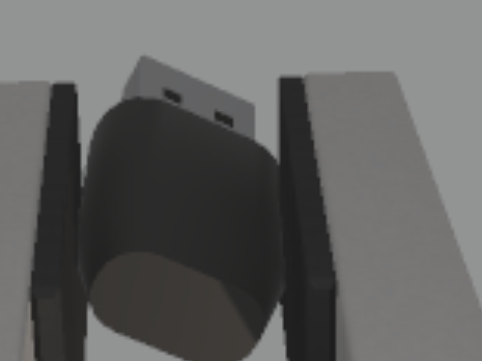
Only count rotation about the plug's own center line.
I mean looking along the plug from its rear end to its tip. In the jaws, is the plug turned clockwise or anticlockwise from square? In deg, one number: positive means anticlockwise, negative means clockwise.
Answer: -28
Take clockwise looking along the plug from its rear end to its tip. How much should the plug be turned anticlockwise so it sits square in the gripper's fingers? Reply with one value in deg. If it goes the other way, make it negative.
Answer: +28
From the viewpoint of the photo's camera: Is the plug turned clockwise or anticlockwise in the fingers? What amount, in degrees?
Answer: clockwise, 28°
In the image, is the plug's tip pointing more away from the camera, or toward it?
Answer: away
